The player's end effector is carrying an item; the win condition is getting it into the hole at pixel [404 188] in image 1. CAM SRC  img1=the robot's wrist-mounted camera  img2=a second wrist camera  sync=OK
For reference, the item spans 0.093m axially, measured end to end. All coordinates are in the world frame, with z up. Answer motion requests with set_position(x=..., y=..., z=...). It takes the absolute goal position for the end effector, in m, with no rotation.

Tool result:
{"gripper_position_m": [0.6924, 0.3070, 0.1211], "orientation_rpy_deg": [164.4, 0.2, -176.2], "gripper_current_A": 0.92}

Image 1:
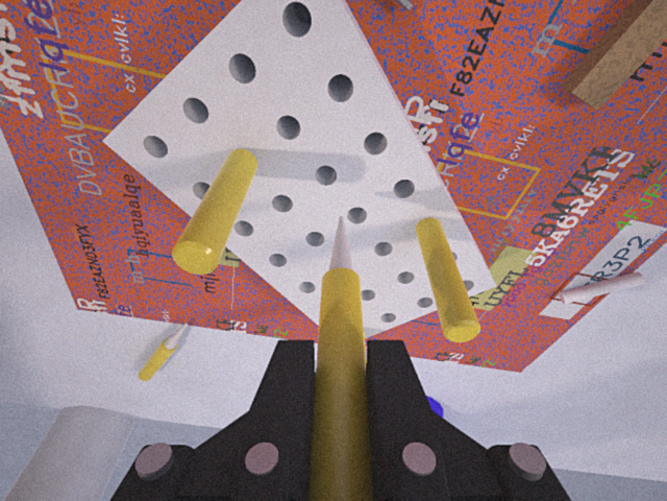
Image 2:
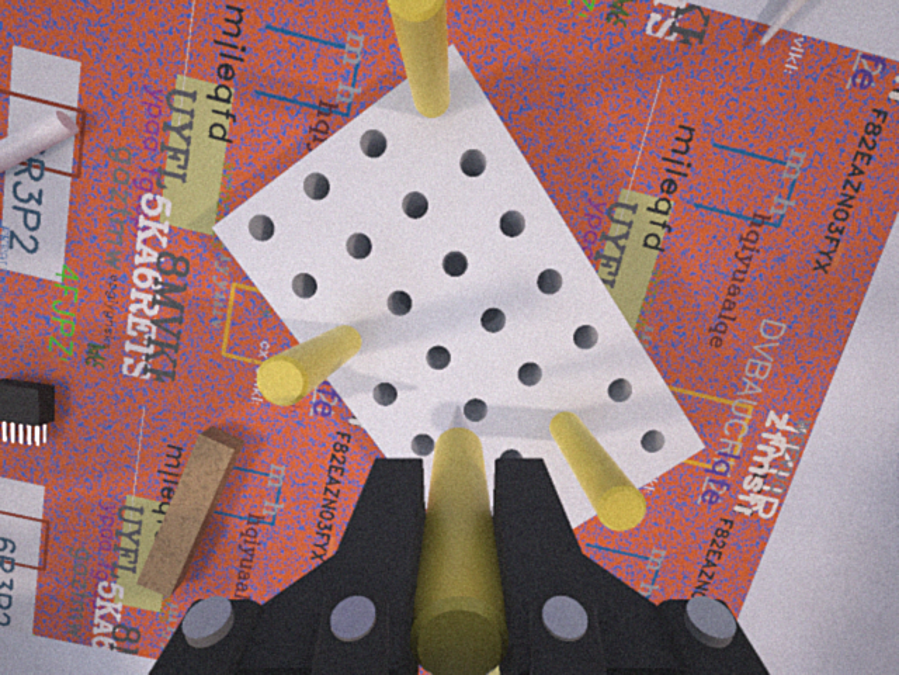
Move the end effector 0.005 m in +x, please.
set_position(x=0.6974, y=0.3070, z=0.1211)
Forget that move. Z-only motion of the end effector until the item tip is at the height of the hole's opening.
set_position(x=0.6924, y=0.3070, z=0.1007)
